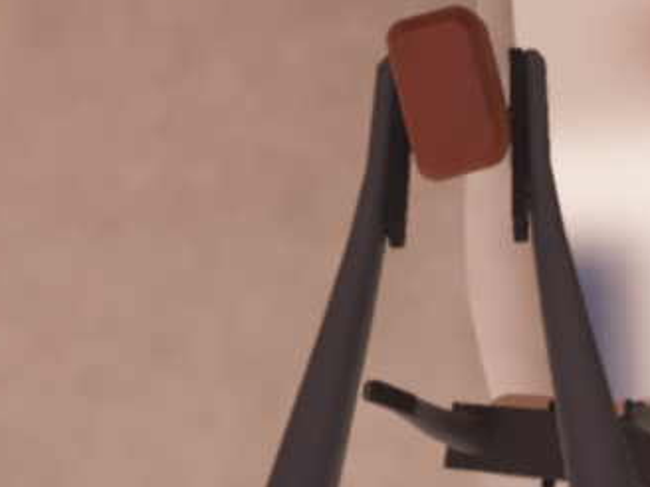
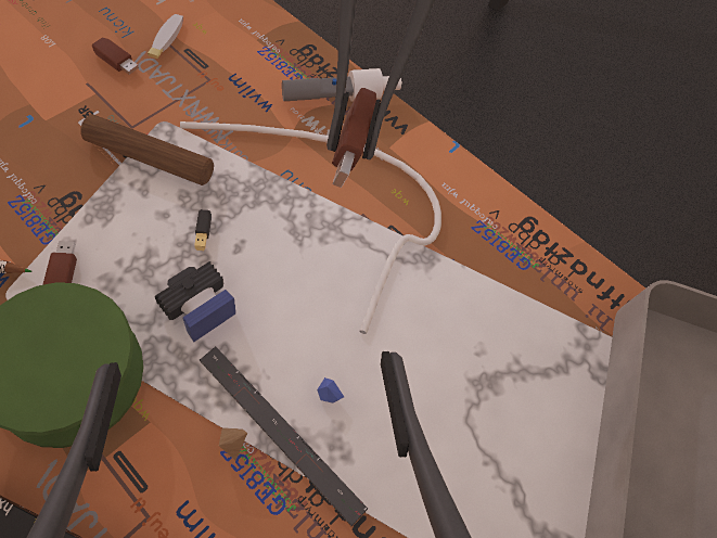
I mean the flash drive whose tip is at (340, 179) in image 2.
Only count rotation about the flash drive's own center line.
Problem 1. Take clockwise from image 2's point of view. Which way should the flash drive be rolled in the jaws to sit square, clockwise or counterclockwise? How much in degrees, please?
Counterclockwise, 13 degrees
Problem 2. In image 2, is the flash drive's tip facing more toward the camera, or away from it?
Toward
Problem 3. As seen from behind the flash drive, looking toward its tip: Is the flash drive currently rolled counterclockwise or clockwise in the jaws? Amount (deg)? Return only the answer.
Counterclockwise, 13 degrees
